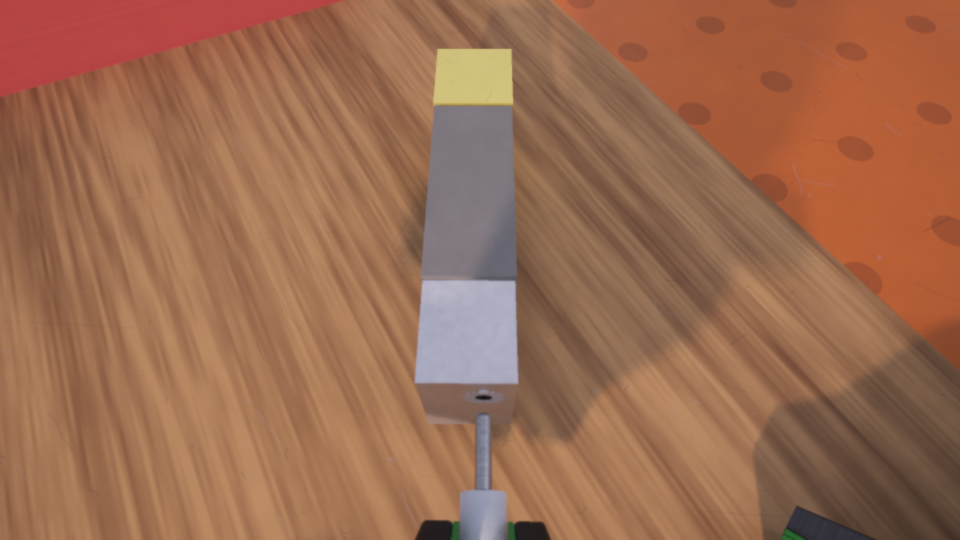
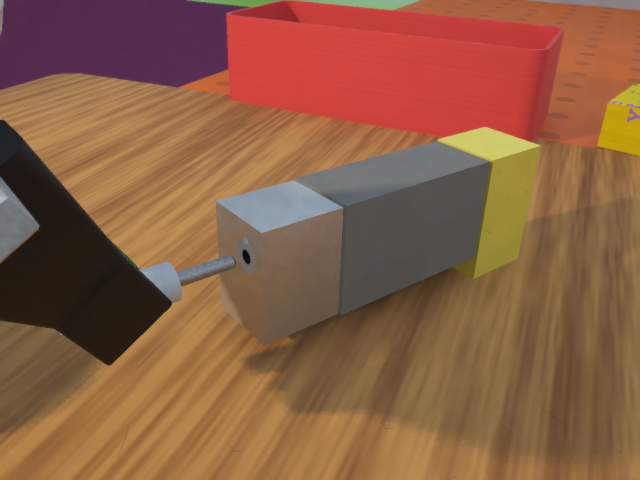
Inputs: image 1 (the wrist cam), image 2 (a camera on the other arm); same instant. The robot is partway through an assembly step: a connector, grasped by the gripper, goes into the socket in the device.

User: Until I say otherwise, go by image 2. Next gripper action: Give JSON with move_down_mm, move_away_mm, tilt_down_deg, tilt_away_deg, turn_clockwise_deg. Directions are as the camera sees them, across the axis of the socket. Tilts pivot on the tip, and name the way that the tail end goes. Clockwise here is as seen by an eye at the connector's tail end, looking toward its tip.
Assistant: {"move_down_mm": 0.1, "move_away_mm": 0.0, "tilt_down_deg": 0, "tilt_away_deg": 0, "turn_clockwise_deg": 0}
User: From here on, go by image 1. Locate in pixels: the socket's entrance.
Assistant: (483, 397)
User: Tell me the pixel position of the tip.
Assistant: (483, 414)
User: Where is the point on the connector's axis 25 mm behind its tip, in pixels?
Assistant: (483, 527)
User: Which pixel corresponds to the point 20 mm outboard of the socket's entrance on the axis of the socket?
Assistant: (483, 482)
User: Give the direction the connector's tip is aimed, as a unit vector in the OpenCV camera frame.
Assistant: [0.01, -0.86, 0.51]
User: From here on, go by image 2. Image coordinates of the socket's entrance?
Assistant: (246, 256)
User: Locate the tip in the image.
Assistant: (233, 261)
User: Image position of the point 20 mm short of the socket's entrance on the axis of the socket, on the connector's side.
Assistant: (180, 278)
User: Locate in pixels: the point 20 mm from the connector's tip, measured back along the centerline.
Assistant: (165, 284)
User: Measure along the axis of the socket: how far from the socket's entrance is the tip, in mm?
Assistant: 4.2 mm
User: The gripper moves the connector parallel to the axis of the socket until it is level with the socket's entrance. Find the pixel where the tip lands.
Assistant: (246, 256)
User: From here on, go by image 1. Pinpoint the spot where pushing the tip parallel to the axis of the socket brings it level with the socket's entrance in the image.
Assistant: (483, 397)
